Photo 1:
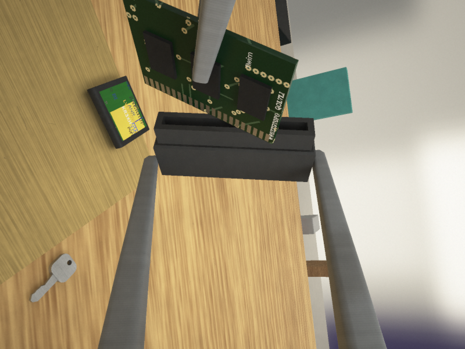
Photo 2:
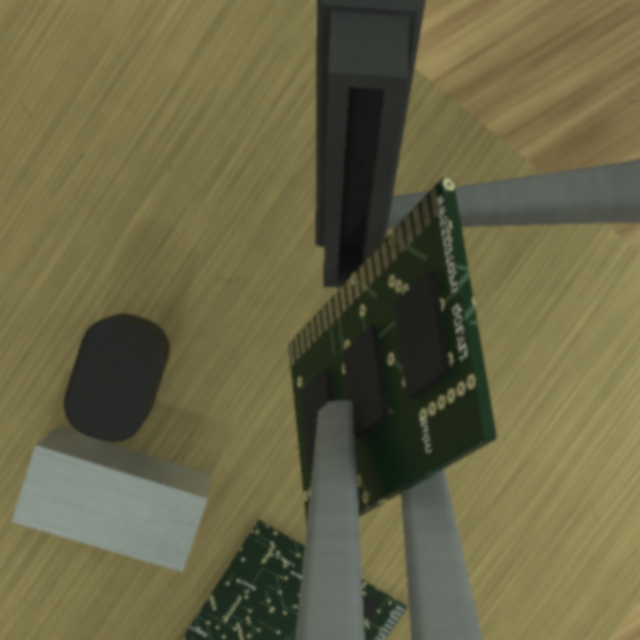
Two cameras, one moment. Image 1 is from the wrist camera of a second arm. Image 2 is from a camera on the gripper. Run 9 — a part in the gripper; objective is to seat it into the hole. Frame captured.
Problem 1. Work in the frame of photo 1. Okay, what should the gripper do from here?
Tilt the part's tail end 3 degrees left and 9 degrees to the far side, pivoting on its leading end. Turn it 24 degrees counterclockwise, as seen from its tail end. Shift the part 8.3 mm right. Then slide it straight in.
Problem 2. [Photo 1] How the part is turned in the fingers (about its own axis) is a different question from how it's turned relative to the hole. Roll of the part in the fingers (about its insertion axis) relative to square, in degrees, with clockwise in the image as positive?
29°
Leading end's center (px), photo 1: [207, 111]
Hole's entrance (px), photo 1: [234, 123]
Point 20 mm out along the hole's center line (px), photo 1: [233, 70]
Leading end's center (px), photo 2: [358, 273]
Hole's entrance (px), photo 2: [356, 205]
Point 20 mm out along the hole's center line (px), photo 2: [350, 355]
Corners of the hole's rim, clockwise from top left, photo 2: [348, 87], [384, 89], [360, 283], [336, 281]
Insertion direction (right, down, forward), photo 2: [0.03, -0.97, 0.22]
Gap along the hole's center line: 5.5 mm
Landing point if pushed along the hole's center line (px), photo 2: [359, 235]
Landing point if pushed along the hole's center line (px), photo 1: [209, 124]
